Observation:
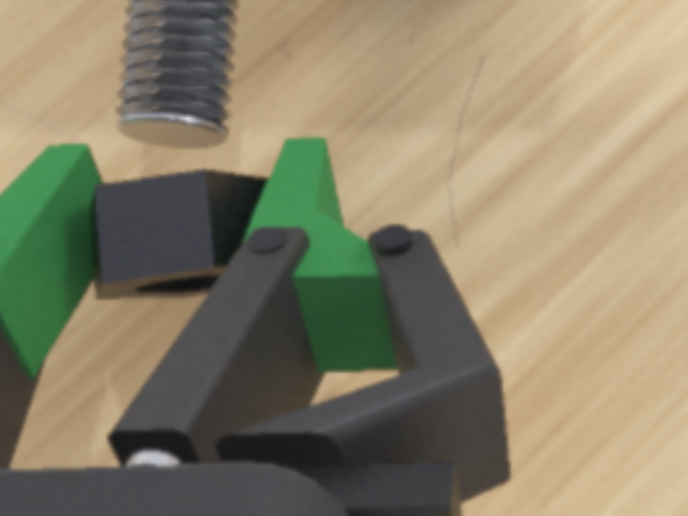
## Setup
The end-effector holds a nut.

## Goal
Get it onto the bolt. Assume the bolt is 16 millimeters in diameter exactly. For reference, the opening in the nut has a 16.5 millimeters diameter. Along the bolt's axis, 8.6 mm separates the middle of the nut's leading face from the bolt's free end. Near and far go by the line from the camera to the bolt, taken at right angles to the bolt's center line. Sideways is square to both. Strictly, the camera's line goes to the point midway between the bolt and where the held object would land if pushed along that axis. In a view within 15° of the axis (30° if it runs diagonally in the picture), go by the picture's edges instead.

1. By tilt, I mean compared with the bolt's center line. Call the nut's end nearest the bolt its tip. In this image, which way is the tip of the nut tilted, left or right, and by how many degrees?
Left, 8.9 degrees
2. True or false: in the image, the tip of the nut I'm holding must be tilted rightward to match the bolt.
True
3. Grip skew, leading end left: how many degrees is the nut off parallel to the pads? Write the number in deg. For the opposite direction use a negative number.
7.0
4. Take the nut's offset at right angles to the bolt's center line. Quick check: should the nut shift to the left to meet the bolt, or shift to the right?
It should shift to the left.
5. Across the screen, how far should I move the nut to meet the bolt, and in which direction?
3 mm to the left
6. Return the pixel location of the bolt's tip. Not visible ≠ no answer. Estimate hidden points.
(172, 135)
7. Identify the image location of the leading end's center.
(188, 193)
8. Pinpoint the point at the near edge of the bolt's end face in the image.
(173, 122)
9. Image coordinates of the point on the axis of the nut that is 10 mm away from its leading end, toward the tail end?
(194, 259)
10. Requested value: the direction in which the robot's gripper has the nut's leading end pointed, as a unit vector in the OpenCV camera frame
[-0.15, -0.98, 0.14]
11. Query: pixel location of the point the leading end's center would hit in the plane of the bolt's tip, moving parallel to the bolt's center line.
(193, 137)
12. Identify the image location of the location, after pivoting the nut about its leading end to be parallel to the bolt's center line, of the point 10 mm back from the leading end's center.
(183, 260)
